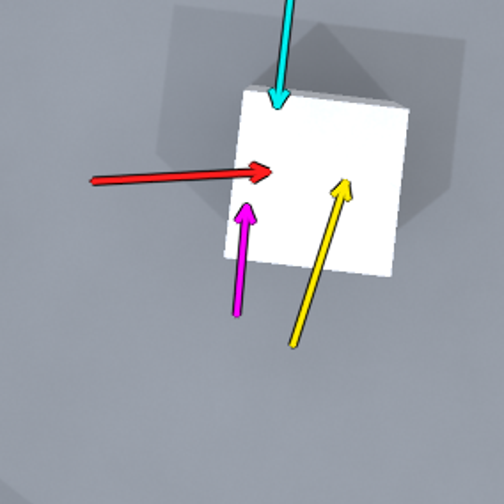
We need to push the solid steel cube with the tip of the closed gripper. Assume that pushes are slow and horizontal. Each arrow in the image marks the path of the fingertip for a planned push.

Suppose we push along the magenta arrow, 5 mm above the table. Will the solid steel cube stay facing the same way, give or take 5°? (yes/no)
no
